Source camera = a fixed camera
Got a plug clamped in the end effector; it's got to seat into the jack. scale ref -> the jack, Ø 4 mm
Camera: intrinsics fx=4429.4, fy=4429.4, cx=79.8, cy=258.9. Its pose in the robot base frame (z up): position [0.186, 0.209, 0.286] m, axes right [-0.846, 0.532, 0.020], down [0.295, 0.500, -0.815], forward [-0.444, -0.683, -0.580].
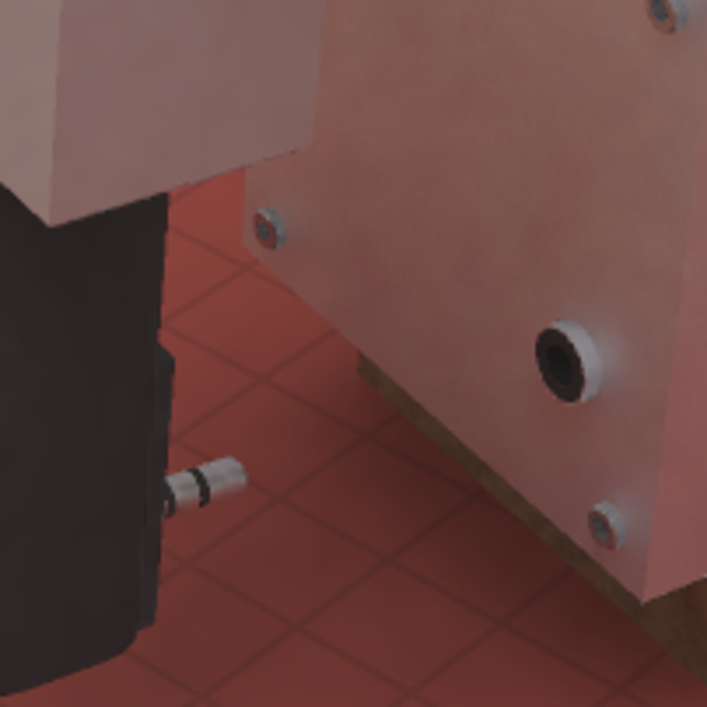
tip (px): [239, 474]
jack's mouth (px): [560, 365]
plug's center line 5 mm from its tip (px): [191, 489]
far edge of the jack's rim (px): [549, 369]
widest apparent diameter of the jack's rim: 44 px
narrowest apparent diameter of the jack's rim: 23 px
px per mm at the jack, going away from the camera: 5.7
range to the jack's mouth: 40.9 cm
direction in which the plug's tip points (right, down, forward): [0.85, -0.24, 0.46]
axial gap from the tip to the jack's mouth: 3.49 cm
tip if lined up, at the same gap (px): [244, 485]
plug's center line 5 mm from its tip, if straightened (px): [191, 492]
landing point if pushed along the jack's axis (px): [554, 354]

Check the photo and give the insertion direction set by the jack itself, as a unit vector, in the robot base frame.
[-1.00, 0.00, 0.00]

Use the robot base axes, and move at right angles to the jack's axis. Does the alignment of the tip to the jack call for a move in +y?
yes

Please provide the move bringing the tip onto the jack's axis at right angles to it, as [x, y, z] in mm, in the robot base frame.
[0.0, 0.9, -0.7]

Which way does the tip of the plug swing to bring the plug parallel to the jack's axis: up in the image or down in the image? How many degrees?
3 degrees up

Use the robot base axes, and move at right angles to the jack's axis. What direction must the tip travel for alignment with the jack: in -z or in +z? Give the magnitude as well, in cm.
0.07 cm -z

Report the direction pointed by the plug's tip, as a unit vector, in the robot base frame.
[-1.00, 0.02, -0.05]
